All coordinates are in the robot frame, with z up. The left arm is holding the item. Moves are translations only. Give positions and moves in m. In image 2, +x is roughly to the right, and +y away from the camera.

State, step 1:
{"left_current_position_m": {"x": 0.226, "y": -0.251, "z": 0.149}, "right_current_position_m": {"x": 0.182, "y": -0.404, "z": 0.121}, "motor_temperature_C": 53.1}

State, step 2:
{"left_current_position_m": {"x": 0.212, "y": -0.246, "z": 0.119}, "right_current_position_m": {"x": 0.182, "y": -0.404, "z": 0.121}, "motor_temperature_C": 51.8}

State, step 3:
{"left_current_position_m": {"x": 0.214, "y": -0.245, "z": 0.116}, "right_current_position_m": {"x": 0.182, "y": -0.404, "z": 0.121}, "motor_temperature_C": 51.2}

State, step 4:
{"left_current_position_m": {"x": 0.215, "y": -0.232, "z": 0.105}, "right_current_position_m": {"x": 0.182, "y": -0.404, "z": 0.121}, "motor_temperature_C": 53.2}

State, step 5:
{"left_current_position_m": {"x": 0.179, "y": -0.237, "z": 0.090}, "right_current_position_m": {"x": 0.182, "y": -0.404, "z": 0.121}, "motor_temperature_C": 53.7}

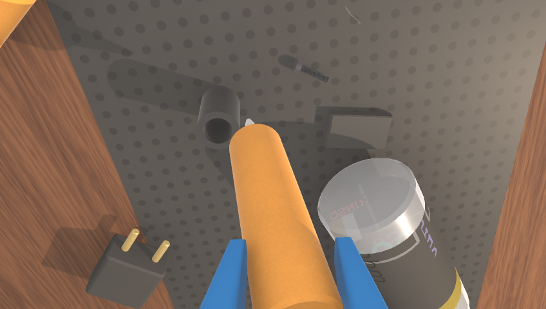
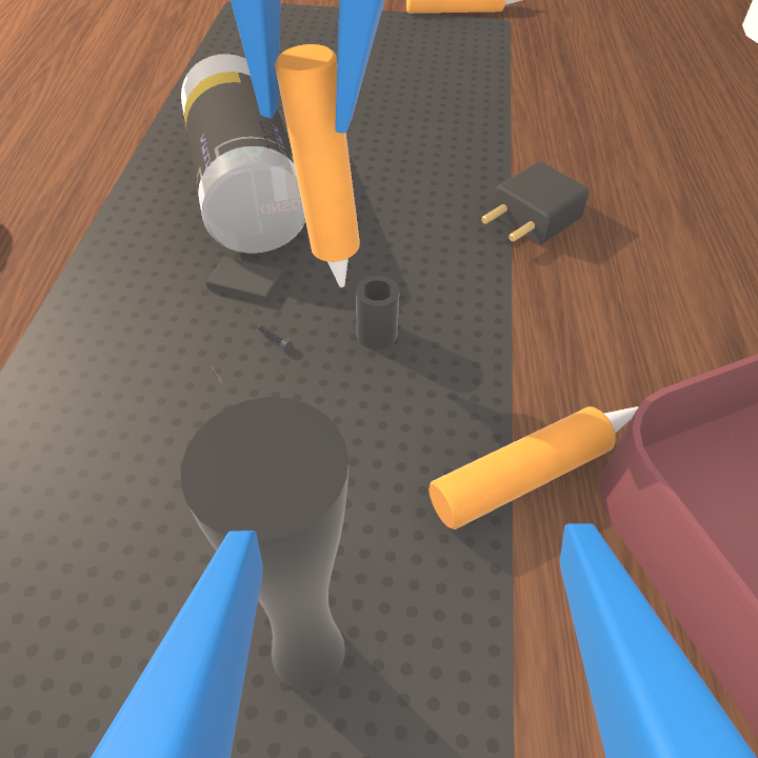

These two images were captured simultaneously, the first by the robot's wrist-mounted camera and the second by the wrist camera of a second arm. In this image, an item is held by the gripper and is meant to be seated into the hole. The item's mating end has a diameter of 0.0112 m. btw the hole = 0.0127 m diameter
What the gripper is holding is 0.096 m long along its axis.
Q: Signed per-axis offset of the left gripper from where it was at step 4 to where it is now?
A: {"x": -0.036, "y": -0.005, "z": -0.015}
